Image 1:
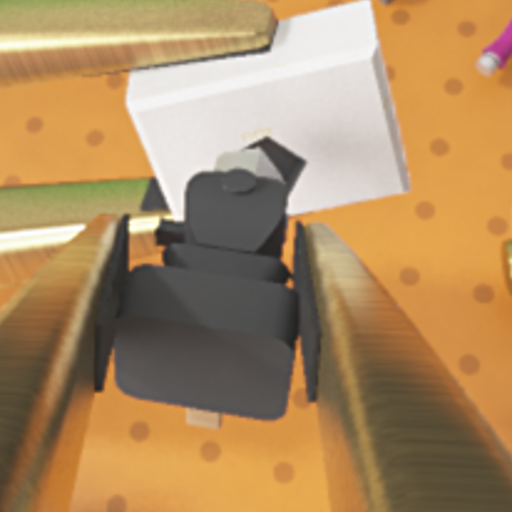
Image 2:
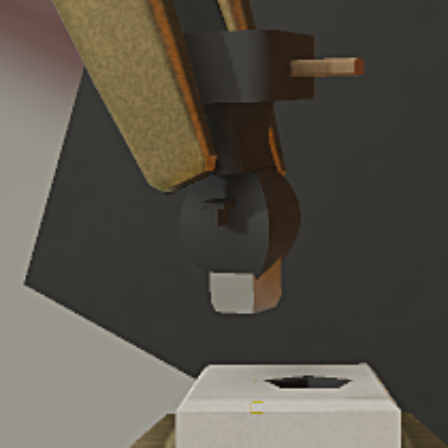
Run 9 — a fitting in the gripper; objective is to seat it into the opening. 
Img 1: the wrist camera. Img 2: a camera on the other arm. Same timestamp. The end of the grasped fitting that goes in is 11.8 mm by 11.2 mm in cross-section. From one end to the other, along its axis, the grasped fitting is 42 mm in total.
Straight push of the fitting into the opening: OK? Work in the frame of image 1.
Not yet. Swing the fitting's tail end 8.9 degrees right and 2.2 degrees to the near side, pivoting on its tip. Twist it 18.3 degrees counterclockwise, as seen from its tail end. Shift the fitting 2.8 mm right and 10.4 mm to the far side. Then slide it straight in.
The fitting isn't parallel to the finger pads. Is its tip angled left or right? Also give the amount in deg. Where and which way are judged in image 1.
8.8 degrees right
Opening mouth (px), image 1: [264, 170]
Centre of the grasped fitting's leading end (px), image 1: [248, 169]
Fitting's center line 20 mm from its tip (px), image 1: [227, 255]
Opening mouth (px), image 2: [308, 382]
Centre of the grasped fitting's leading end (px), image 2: [243, 307]
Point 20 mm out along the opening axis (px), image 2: [308, 260]
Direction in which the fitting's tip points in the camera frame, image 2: [0.03, 0.95, 0.30]
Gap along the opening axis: 12.5 mm
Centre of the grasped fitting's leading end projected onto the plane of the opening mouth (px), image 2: [244, 382]
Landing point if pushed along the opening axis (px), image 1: [248, 124]
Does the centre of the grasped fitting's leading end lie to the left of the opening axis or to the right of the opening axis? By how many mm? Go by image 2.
10.7 mm left
